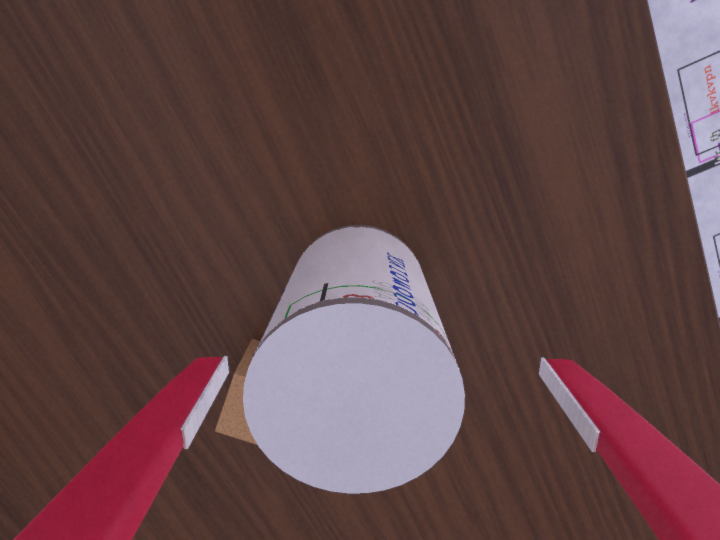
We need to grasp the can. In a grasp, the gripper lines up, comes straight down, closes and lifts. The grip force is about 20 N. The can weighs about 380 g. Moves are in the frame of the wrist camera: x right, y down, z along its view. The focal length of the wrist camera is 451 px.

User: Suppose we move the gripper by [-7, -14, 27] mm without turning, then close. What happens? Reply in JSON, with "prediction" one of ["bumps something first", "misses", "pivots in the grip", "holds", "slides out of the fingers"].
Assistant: {"prediction": "misses"}
